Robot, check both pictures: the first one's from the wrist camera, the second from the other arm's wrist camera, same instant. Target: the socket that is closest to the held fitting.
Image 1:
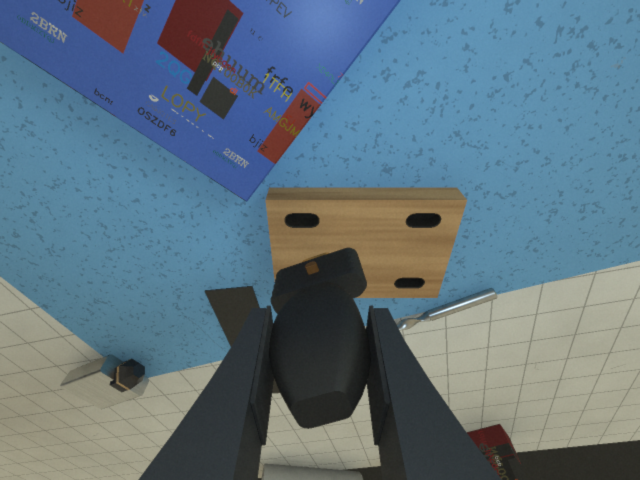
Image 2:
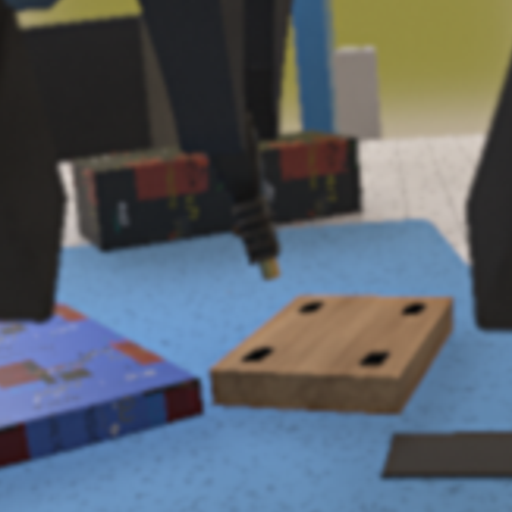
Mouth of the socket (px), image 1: (302, 220)
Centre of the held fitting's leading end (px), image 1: (317, 261)
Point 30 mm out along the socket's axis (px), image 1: (297, 276)
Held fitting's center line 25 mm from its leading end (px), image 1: (318, 306)
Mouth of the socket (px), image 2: (257, 354)
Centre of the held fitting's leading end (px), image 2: (272, 276)
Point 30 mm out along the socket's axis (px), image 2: (247, 239)
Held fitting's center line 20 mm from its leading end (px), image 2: (249, 201)
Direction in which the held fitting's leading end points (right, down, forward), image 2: [0.29, 0.95, 0.12]
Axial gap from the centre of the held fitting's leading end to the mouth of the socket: 19.0 mm
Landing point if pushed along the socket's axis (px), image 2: (278, 348)
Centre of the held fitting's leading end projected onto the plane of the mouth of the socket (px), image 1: (317, 228)
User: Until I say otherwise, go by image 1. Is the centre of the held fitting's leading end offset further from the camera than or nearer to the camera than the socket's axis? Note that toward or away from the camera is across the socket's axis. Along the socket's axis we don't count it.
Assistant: Further
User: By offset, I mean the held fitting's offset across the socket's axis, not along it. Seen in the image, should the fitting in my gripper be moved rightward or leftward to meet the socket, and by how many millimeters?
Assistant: Leftward, 5.9 mm
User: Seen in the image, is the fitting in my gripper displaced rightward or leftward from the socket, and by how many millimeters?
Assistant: Rightward, 5.9 mm
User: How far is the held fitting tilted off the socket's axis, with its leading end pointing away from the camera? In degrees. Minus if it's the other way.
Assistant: 14
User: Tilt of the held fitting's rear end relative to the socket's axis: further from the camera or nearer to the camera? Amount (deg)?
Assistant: 14 deg nearer
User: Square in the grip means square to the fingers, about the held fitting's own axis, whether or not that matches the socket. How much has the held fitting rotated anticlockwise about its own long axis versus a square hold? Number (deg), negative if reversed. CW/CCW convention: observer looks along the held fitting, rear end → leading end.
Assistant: 19
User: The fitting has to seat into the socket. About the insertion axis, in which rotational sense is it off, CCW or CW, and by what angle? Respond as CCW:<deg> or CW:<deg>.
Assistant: CCW:19
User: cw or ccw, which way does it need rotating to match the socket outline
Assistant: cw
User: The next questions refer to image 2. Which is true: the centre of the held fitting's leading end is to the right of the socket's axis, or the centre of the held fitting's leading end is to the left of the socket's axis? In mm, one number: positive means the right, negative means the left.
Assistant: 5.3
